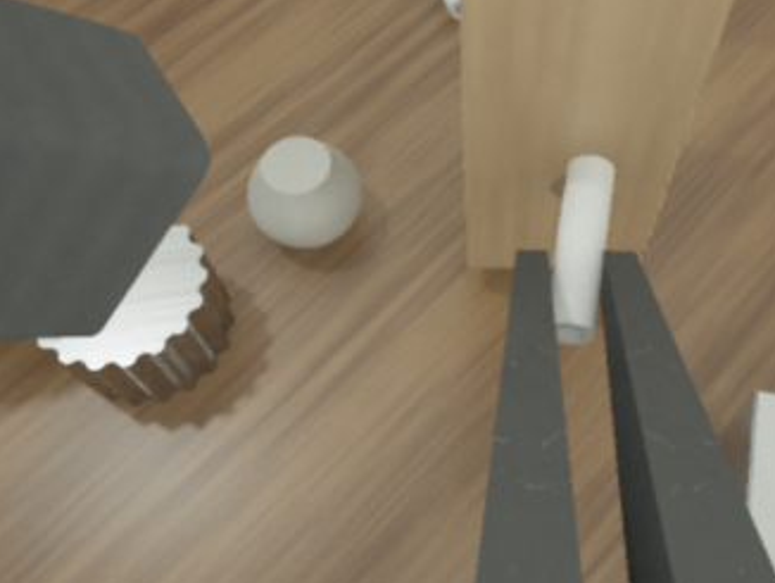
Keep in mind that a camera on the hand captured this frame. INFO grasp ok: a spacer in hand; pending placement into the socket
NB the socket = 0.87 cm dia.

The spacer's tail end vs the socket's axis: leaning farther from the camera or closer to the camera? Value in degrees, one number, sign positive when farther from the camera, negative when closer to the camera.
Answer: -2
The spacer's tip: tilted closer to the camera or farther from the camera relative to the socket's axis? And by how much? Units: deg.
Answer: Farther, 2°
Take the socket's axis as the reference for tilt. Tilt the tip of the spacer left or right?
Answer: Left
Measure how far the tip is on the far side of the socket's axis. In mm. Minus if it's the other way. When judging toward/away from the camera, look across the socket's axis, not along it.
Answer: -8.3
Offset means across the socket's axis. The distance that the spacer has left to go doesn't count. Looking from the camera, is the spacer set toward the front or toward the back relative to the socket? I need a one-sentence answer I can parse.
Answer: It is set toward the front.
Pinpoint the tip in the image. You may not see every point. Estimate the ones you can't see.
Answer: (591, 169)
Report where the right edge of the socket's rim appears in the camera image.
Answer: (600, 185)
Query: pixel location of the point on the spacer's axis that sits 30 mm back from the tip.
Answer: (568, 331)
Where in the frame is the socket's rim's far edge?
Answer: (576, 200)
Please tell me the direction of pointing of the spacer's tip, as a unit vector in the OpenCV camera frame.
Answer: [0.17, -0.88, 0.45]
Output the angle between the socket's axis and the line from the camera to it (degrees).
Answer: 57°
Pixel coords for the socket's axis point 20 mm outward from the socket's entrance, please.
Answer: (579, 288)
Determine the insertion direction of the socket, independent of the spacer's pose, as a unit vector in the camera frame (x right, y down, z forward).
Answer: [0.01, -0.90, 0.44]
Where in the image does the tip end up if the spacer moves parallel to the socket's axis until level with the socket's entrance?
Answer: (590, 159)
